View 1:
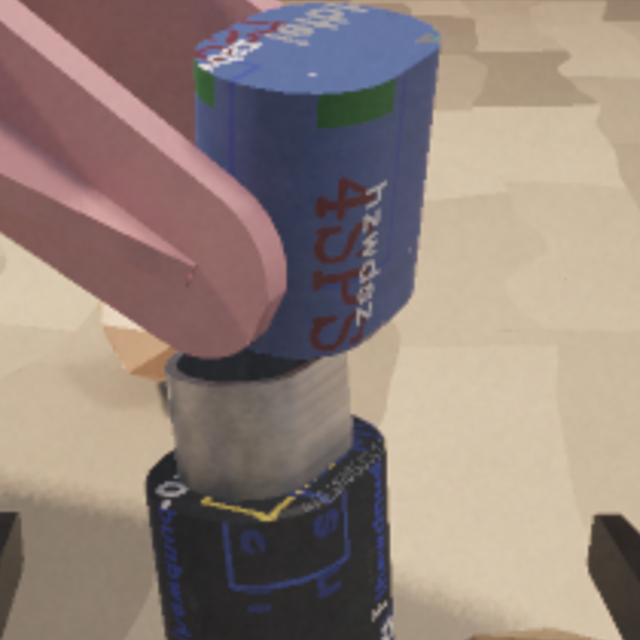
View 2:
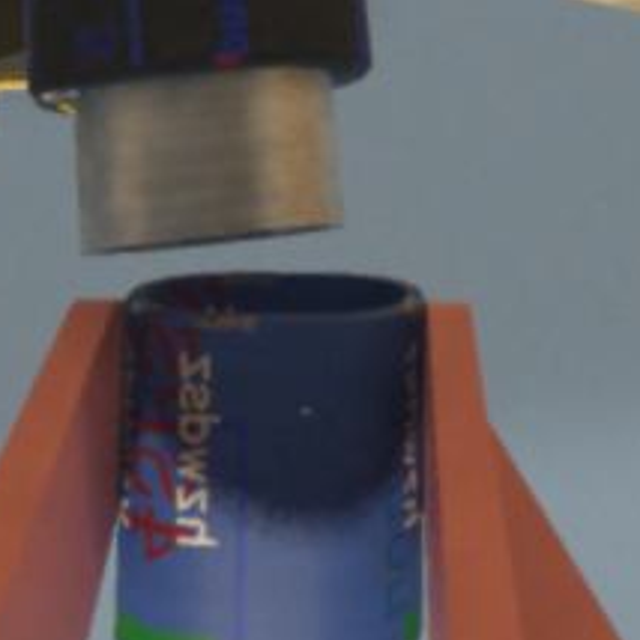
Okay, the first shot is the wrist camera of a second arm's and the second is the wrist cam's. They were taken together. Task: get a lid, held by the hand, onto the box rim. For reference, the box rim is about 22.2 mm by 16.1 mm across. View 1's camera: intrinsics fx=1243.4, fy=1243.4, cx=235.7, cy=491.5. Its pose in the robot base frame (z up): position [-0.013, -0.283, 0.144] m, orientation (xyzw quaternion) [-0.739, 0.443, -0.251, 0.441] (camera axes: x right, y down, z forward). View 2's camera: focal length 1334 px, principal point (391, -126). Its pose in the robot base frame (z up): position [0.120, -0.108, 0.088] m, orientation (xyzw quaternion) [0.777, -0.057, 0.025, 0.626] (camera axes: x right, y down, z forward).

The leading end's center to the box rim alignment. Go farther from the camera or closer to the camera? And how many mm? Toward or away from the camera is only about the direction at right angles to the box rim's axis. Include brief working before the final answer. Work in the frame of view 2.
View 2: leading end at (276, 292), box rim at (215, 240)
View 1: leading end at (307, 297), box rim at (257, 349)
Let g be the gap along the axis, d the offset away from view 2's camera, and s the offset to the right in view 2
s ≈ 4.9 mm
In view 2 it looks 4.9 mm out along the axis: 1.0 g + 0.05 d = 4.9
In view 1 it looks 5.9 mm across the axis (right is positive): 0.77 d + 0.64 s = 5.9
Solving: g = 4.7 mm, d = 3.6 mm
=> 3.6 mm closer
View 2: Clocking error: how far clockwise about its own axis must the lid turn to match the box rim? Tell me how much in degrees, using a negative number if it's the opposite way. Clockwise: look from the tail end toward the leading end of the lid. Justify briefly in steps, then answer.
Across its leading end, its midline runs from (127, 291) to (425, 293)
Matched to the box rim, that would run from (127, 291) to (425, 293)
So it's rolled about 0°
=> 0
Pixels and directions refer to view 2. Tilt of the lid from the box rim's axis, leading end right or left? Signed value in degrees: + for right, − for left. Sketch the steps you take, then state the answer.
Leading end at (276, 292)
20 mm back along its center line: (271, 533)
If it were straight, that would be at (297, 545)
The difference has a component of 24.1 px left
At about 12.08 px/mm, that's 24.1 / 12.08 = 2.0 mm
Its tail end leans asin(2.0 / 20) = 6° that way, so its leading end points right
=> 6
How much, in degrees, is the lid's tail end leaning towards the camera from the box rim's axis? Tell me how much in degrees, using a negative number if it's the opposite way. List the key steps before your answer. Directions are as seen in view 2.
If it were straight, the lid would be seen about 90° from end-on
It's seen about 101° from end-on
Its tail end leans 101 - 90 = 11° farther from the camera, so its leading end points closer to the camera
=> -11
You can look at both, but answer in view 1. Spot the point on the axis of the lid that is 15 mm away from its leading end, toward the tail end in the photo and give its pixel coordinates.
(313, 166)
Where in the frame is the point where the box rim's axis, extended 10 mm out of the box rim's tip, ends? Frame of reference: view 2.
(223, 364)
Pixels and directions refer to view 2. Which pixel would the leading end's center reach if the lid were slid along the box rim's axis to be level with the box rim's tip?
(271, 236)
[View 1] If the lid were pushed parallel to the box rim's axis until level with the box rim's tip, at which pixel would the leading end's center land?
(310, 339)
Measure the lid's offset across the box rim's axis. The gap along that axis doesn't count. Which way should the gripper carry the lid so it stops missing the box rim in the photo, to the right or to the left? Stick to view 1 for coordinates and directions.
It should carry it to the left.
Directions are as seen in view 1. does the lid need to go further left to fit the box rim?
yes
